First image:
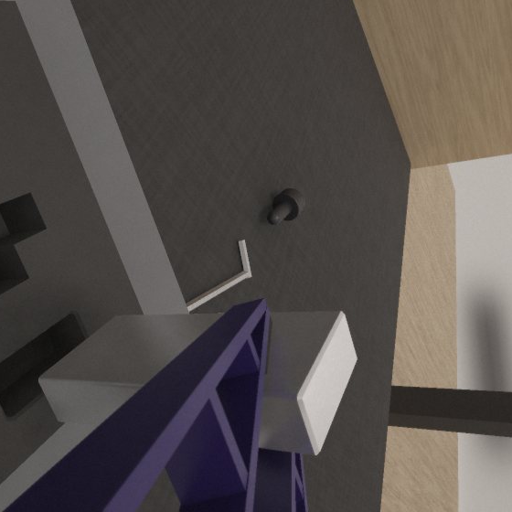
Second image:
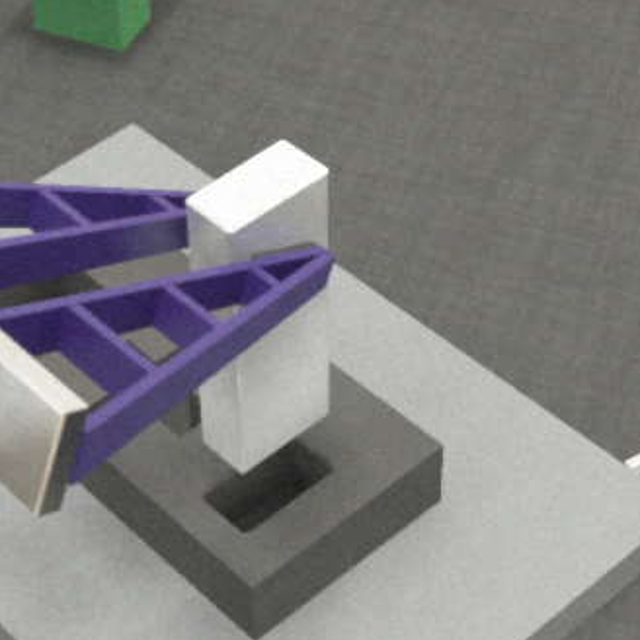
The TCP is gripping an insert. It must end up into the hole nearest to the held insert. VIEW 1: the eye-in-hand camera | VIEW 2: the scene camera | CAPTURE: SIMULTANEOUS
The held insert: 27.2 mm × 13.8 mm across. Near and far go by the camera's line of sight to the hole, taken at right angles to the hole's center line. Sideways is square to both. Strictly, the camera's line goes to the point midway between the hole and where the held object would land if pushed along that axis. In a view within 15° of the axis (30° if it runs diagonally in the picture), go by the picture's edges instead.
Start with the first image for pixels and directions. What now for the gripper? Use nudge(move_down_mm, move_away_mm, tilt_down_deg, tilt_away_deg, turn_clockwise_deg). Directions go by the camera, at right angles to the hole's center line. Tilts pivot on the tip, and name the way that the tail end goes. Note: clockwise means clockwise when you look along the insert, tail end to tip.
nudge(-0.1, -0.1, 0, 0, 0)
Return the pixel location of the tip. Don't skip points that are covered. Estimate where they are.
(89, 364)
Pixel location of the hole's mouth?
(45, 361)
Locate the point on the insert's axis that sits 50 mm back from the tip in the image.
(238, 371)
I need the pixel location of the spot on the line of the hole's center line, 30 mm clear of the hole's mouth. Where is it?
(117, 365)
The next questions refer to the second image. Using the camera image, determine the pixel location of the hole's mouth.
(267, 481)
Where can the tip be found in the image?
(266, 427)
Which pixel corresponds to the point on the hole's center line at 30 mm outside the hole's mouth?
(264, 394)
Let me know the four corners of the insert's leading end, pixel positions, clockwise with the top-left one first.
(205, 442), (288, 384), (326, 413), (242, 473)
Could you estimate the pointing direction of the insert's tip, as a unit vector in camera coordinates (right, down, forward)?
[0.10, 0.74, 0.67]
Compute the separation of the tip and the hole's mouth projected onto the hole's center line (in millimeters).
18.9 mm
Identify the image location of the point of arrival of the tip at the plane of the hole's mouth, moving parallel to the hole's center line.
(268, 481)
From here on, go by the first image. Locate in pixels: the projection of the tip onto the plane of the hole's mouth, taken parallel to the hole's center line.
(45, 362)
